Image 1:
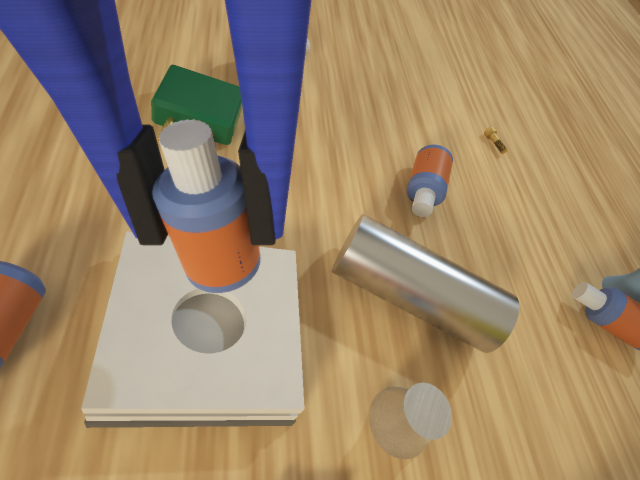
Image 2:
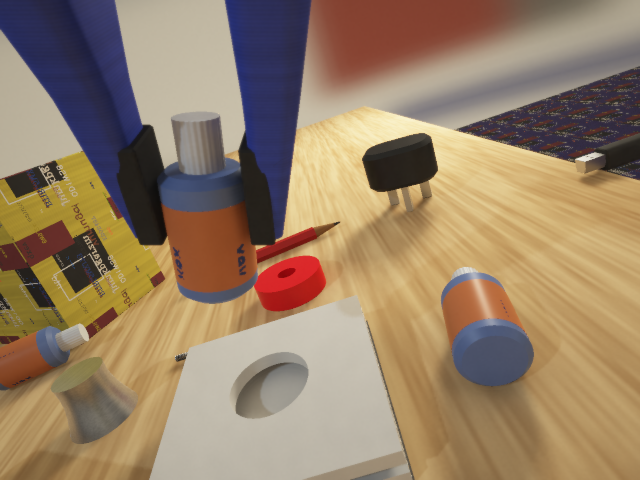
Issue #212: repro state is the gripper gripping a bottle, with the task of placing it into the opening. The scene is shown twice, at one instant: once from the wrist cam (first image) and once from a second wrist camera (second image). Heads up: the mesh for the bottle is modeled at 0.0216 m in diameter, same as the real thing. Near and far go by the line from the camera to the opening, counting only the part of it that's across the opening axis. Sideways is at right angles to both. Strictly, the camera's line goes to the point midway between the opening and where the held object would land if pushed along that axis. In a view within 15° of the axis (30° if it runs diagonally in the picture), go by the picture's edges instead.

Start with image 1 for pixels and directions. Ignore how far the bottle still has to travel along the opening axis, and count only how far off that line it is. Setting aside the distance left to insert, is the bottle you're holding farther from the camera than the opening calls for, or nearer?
Nearer
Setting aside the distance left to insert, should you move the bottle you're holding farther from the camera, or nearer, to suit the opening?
Farther
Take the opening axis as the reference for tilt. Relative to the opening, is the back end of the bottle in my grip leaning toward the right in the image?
No
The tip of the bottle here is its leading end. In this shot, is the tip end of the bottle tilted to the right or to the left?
It's tilted to the right.
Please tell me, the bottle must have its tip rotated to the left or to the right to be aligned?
To the left.
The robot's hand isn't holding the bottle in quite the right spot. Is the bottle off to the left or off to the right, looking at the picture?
It's off to the right.
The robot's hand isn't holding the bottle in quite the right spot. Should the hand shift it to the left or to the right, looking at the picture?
It should shift it to the left.
